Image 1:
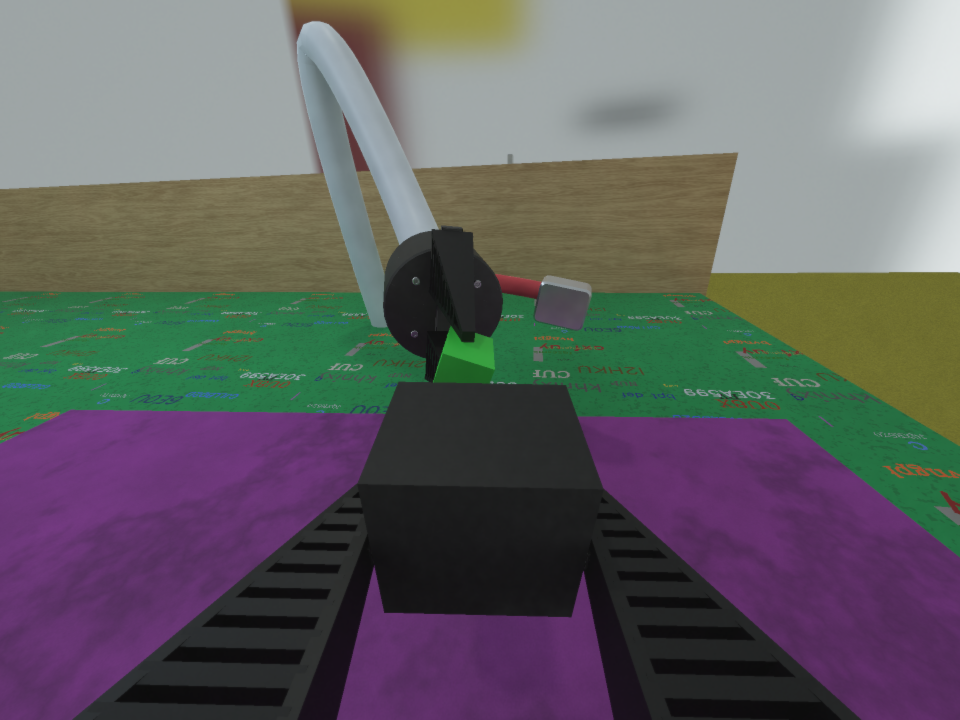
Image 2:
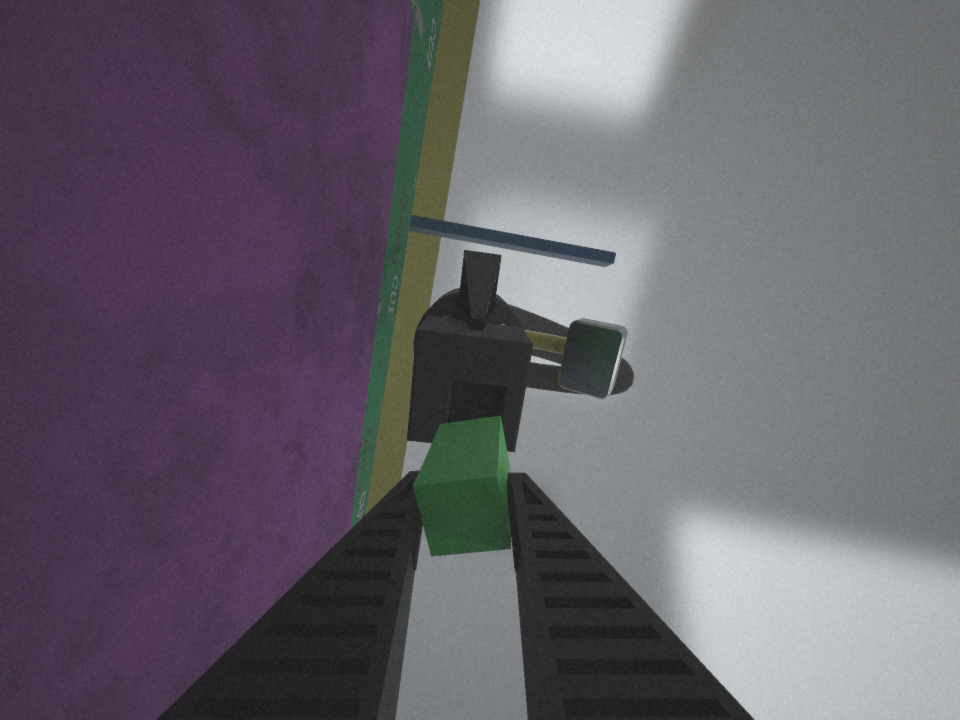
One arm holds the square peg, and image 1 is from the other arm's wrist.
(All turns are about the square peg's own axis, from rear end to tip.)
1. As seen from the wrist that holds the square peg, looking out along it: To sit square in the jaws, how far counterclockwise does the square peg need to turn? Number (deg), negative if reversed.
-12

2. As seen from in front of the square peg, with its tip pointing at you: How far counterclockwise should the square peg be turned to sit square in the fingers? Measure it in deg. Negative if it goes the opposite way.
12

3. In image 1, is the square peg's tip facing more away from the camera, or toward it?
Toward

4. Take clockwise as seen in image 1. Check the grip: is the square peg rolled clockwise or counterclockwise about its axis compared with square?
Clockwise
